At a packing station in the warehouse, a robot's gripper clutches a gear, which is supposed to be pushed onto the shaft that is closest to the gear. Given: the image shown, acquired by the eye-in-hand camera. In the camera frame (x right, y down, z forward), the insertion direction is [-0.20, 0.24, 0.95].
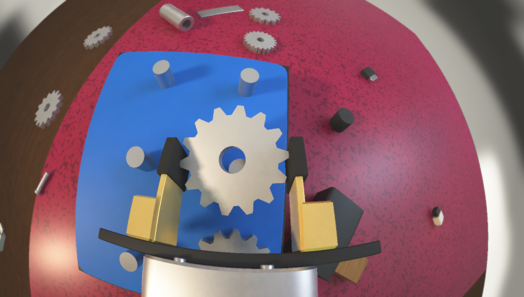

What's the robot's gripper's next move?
Swing the gear's rear end 12 deg right and 8 deg up in the image, pivoting on its leading end. Move the gear 4 mm right and 4 mm down in the image. Then push it straight on.
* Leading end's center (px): (234, 160)
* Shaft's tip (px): (240, 169)
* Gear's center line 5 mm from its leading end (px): (232, 160)
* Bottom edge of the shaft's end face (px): (239, 181)
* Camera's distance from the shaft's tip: 11.0 cm
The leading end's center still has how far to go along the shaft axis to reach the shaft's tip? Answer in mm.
Unclear when looking along the axis: about 2 to 14 mm. A side view would help.
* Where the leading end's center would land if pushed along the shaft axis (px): (233, 162)
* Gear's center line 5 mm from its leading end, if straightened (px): (234, 158)
